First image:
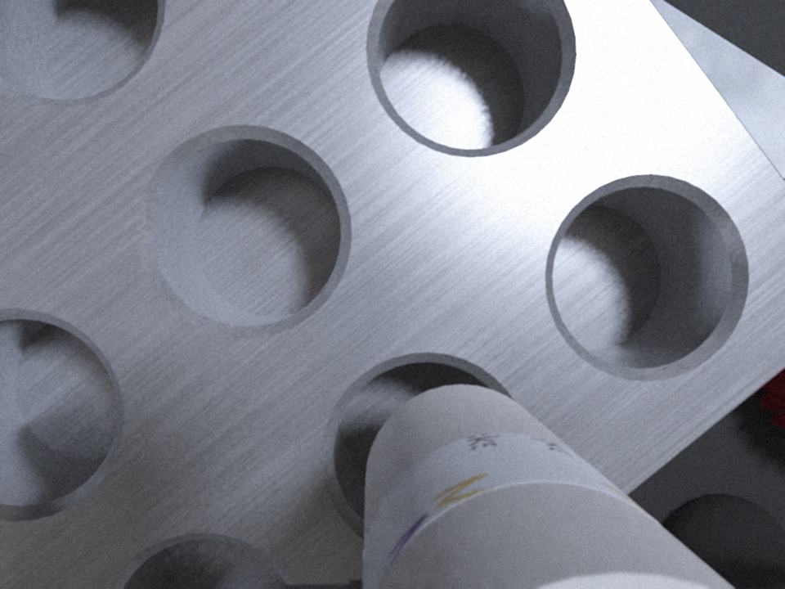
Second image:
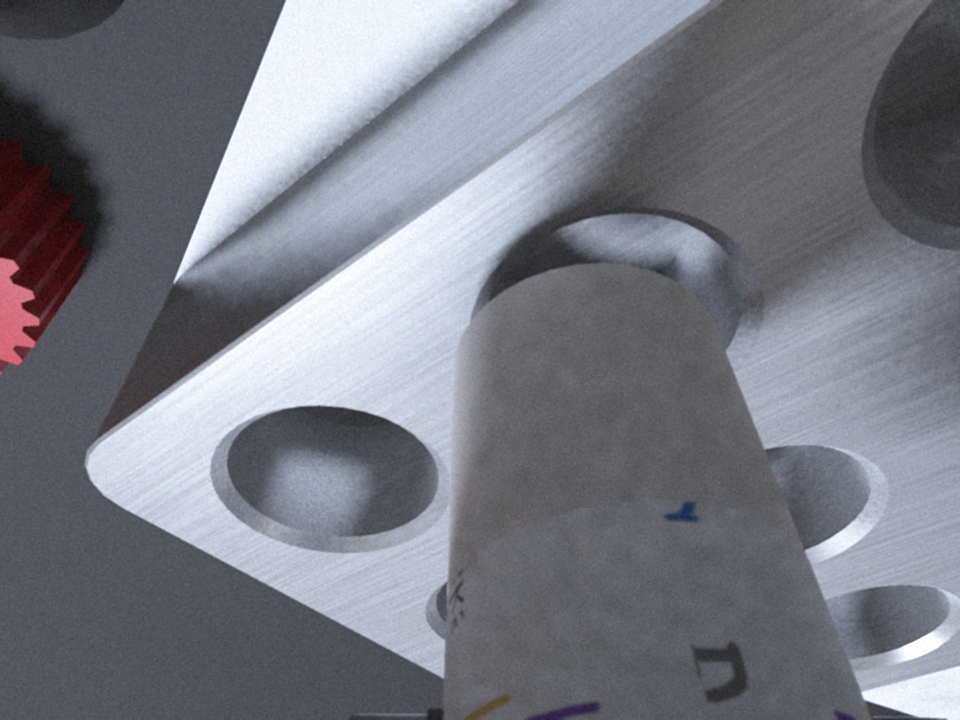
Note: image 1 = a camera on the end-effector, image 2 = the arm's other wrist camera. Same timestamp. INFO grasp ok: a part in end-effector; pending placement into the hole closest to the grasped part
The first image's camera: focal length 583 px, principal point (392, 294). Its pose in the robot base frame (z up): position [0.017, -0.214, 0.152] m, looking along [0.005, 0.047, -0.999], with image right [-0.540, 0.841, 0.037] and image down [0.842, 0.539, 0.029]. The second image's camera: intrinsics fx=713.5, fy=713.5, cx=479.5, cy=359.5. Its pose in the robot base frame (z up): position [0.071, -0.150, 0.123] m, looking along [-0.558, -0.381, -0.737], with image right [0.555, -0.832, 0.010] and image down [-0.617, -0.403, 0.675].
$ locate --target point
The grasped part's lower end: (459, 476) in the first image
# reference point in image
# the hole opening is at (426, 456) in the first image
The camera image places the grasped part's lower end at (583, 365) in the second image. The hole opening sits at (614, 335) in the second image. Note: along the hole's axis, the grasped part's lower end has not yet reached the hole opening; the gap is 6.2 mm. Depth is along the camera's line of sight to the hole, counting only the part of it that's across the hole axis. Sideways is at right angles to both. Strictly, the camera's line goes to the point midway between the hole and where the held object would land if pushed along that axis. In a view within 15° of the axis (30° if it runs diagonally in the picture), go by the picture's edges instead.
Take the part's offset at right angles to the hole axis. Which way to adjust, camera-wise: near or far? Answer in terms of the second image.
Far.

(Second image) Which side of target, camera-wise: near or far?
Near.

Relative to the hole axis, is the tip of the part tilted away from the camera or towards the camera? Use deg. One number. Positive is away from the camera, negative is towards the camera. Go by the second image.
0

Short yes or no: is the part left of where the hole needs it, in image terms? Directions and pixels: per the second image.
Yes

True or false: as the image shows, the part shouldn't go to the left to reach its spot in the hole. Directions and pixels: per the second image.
True
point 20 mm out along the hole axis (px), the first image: (441, 506)
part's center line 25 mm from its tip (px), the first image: (495, 558)
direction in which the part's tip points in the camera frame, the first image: [-0.04, -0.03, 1.00]
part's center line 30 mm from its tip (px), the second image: (631, 641)
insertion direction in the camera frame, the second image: [-0.01, -0.68, 0.74]
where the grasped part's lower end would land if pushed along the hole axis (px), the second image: (577, 327)
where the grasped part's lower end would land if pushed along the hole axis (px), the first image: (453, 462)
